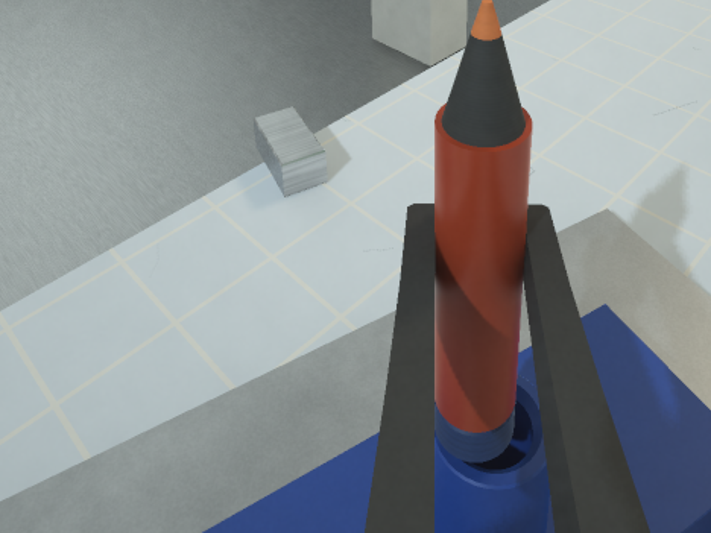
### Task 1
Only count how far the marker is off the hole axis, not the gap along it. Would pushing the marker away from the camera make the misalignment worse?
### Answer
No
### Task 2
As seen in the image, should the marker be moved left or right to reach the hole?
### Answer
Right
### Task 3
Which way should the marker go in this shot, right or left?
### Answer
It should go right.
